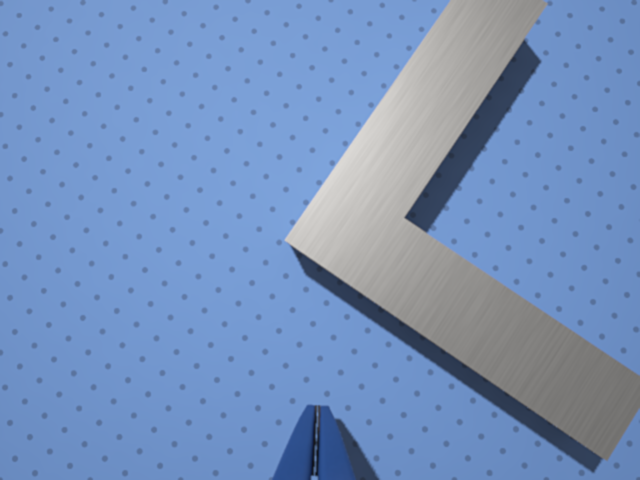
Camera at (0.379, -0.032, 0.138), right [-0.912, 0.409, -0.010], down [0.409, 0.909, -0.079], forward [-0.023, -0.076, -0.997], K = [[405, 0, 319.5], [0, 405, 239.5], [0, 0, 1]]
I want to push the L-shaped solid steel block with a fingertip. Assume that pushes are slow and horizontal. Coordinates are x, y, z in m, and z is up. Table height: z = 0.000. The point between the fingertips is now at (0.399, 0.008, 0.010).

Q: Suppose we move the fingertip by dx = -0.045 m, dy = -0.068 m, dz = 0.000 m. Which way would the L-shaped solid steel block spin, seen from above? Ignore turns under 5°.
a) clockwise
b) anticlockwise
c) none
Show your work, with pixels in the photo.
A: The push goes from (317, 418) to (359, 160).
In the photo, it goes mostly up.
The center of mass is at (446, 217).
The push's line passes left of the center of mass.
Pushing up, left of the center of mass, turns it clockwise.
Answer: a

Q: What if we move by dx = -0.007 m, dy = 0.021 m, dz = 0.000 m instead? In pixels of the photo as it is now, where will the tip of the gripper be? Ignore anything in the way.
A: (366, 474)

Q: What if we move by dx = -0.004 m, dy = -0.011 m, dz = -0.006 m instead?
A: (314, 374)
